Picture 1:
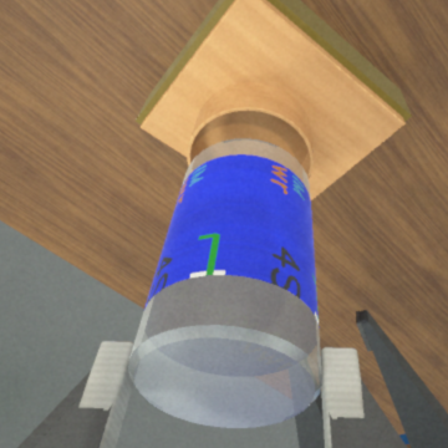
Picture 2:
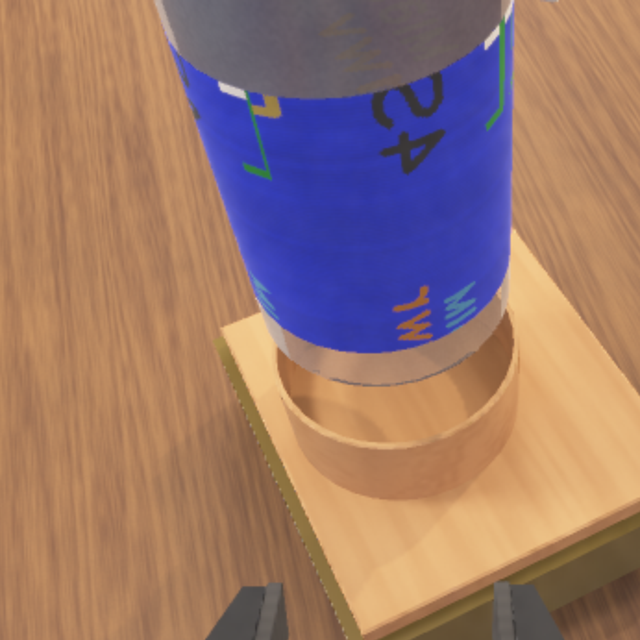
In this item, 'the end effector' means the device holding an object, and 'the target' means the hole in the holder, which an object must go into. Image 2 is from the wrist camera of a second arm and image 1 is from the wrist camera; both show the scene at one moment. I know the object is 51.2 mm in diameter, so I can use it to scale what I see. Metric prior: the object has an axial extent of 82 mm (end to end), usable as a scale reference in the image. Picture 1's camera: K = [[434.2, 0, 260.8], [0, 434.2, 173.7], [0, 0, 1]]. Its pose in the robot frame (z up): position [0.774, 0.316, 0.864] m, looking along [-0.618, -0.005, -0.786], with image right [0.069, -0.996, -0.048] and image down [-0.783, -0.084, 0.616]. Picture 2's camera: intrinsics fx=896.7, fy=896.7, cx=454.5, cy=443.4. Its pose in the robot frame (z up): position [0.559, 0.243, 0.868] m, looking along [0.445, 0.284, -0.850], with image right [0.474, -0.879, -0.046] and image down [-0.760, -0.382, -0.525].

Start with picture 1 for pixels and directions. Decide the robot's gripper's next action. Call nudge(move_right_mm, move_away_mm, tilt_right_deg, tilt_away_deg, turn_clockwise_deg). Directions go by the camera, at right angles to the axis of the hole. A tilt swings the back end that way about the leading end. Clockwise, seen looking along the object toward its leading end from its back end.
nudge(-0.1, -0.2, 0, 0, 0)
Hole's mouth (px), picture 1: (249, 163)
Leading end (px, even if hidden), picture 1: (247, 188)
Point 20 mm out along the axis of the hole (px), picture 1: (246, 192)
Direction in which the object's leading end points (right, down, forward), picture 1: [0.05, -0.61, 0.79]
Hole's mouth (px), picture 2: (394, 341)
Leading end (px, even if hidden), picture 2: (386, 292)
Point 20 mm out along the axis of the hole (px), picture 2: (384, 281)
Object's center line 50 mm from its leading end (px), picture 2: (352, 81)
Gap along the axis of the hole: 16.9 mm
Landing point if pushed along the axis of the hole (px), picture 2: (394, 342)
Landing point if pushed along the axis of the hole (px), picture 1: (250, 163)
